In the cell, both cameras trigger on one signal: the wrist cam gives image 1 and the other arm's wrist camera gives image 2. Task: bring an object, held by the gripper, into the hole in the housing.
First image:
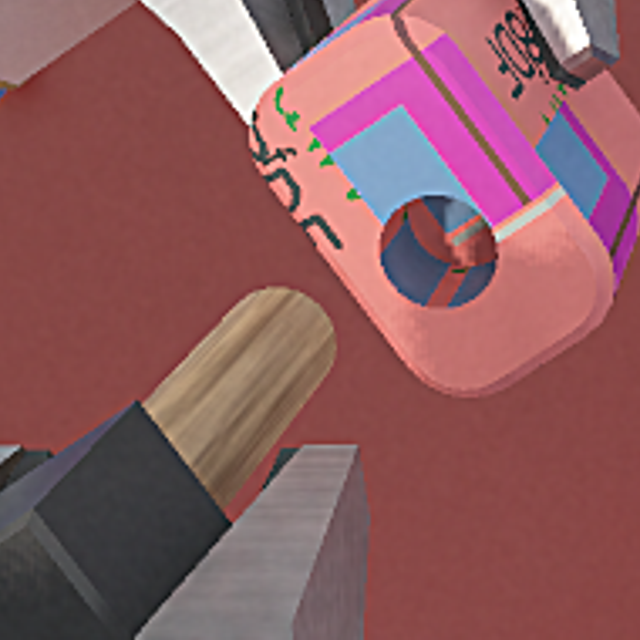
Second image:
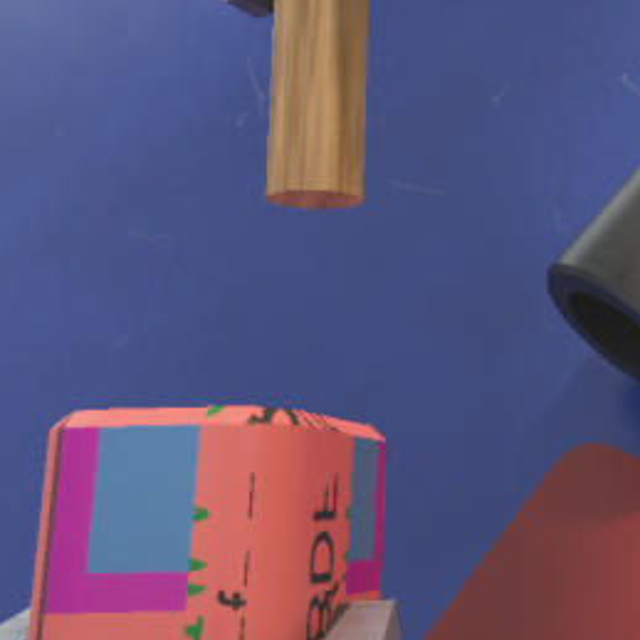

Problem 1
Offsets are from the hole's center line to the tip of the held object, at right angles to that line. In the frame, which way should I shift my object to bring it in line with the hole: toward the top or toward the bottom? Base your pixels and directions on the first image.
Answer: bottom
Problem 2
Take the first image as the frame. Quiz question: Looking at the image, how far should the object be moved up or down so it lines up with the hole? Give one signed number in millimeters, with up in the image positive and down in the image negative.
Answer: -0.9 mm
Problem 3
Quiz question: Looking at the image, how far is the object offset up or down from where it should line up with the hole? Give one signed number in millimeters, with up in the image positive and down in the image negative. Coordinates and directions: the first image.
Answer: +0.9 mm
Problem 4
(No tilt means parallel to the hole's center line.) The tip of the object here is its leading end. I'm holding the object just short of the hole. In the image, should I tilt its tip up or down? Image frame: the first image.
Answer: Up
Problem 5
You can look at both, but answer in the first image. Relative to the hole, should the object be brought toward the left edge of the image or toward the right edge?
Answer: It should be brought toward the right edge.
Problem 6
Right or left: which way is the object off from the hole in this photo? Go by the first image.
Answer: It's off to the left.
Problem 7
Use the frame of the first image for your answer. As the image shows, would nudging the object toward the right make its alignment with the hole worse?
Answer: No
